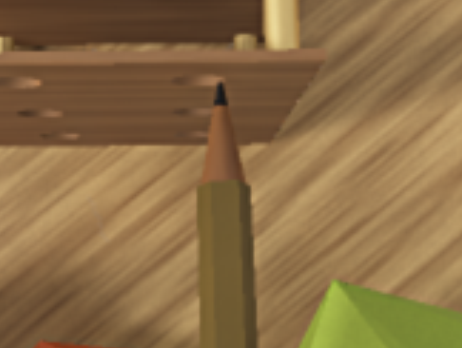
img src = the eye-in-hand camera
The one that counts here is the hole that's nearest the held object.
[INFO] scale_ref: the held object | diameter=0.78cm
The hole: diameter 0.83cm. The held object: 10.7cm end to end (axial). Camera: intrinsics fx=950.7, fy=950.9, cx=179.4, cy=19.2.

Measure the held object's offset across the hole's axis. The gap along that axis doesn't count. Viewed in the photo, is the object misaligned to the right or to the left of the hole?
Right
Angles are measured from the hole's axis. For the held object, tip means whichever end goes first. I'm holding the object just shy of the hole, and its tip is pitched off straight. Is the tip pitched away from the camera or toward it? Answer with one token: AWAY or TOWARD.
AWAY
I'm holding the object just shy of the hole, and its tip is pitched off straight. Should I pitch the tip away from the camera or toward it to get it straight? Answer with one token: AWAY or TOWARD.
TOWARD
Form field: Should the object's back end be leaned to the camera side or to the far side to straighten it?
The back end should be leaned 9° to the far side.
